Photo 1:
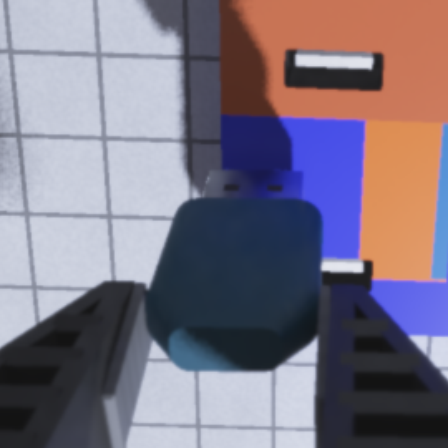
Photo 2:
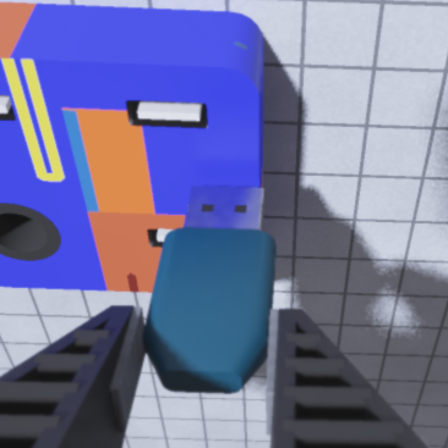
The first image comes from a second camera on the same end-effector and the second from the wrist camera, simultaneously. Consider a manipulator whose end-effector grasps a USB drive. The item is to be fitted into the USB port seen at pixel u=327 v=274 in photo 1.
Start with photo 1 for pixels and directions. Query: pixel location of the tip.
(257, 185)

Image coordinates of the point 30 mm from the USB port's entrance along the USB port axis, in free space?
(320, 396)

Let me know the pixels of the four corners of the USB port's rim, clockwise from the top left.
(281, 256), (373, 259), (372, 292), (281, 289)

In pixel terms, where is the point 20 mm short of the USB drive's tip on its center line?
(243, 259)

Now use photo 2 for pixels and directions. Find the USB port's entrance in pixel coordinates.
(167, 114)

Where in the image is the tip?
(228, 196)

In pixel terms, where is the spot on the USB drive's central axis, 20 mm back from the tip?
(215, 283)

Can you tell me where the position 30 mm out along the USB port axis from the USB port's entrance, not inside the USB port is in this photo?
(136, 257)

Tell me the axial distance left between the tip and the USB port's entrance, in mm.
3.3

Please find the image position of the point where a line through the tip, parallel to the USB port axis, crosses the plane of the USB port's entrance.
(229, 182)

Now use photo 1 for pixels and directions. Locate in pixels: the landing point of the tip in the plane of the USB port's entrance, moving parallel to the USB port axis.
(259, 176)

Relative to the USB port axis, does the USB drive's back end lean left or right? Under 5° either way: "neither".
neither

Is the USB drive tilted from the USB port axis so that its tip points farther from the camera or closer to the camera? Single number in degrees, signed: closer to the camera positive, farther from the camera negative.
3

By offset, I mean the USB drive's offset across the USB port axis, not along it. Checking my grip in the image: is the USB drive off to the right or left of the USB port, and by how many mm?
Left, 10.8 mm

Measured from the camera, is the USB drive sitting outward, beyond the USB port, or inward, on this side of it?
Inward

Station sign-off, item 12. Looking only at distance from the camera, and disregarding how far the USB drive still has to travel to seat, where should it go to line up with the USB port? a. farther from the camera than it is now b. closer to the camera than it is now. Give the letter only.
a
